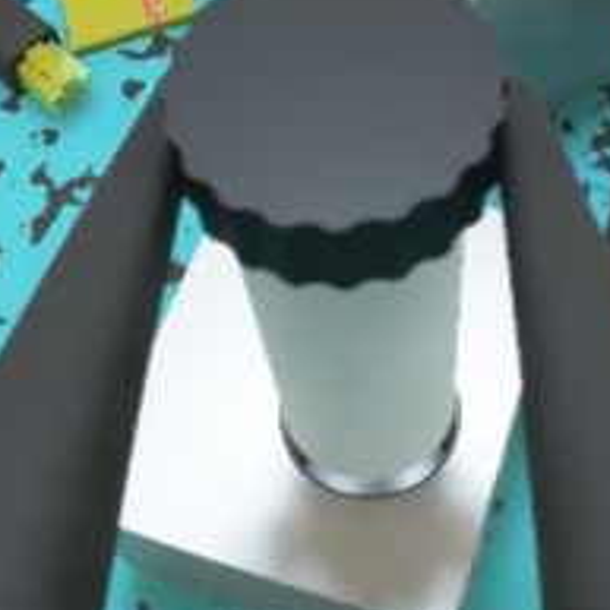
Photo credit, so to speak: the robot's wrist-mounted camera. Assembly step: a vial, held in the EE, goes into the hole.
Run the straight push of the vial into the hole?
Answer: Yes. It's lined up and straight, so push it straight in.
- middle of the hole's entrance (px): (370, 412)
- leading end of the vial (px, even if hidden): (368, 400)
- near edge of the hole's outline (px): (378, 493)
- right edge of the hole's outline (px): (455, 404)
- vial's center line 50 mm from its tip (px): (350, 241)
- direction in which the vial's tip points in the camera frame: [0.02, 0.66, 0.75]
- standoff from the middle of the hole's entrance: 6 mm
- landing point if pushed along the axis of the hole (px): (369, 413)
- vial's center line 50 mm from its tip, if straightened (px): (352, 241)
